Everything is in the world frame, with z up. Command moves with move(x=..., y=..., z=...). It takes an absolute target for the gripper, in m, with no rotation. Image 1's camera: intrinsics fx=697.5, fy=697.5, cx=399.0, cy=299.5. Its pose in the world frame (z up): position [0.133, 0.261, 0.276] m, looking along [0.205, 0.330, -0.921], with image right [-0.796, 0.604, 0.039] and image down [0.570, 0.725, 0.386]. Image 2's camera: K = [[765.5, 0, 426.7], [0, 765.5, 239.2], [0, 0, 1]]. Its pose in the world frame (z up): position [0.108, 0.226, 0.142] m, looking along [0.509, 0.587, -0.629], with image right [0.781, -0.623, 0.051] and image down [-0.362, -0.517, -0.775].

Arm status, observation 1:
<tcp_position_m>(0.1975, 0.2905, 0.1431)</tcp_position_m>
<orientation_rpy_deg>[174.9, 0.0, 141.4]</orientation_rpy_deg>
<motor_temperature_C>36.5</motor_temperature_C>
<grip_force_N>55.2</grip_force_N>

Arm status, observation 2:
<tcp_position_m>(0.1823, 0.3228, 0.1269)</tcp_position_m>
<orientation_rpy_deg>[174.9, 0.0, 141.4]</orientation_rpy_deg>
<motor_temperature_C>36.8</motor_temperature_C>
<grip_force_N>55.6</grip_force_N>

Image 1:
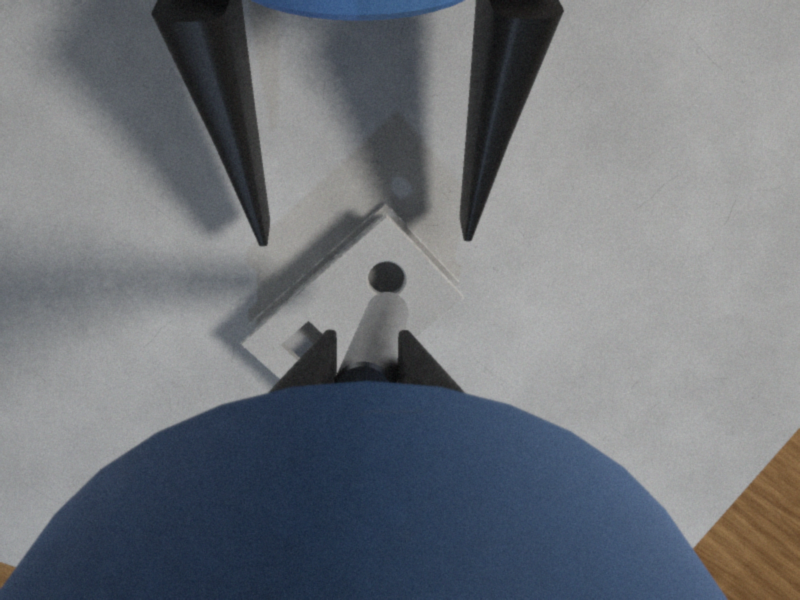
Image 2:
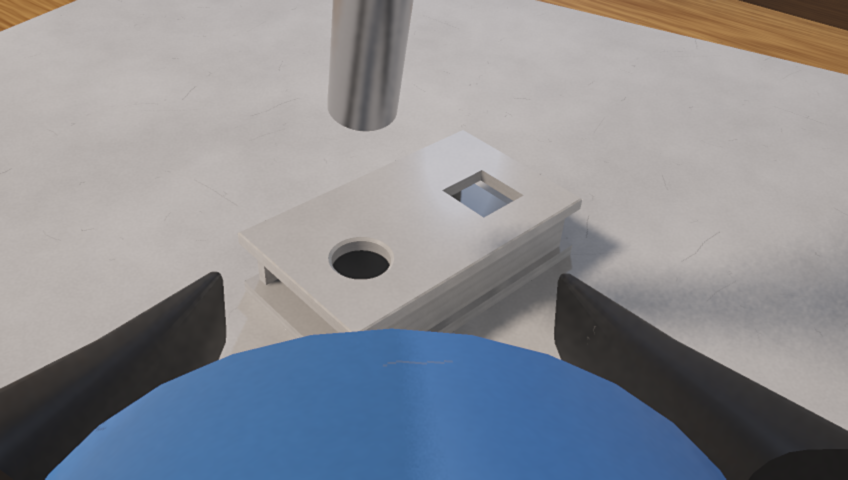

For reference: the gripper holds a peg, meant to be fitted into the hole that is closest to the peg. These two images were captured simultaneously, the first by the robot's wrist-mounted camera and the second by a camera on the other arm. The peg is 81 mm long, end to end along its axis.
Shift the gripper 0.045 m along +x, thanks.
move(x=0.2273, y=0.3228, z=0.1269)

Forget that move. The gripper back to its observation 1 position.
move(x=0.1975, y=0.2905, z=0.1431)

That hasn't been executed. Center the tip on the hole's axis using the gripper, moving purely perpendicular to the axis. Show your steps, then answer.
Now at (0.1823, 0.3228, 0.1269)
Move by (0.0026, 0.0044, 0.0000)
x: 0.1823 + 0.0026 = 0.1849
y: 0.3228 + 0.0044 = 0.3272
z: 0.1269 + 0.0000 = 0.1269
Answer: move(x=0.1849, y=0.3272, z=0.1269)
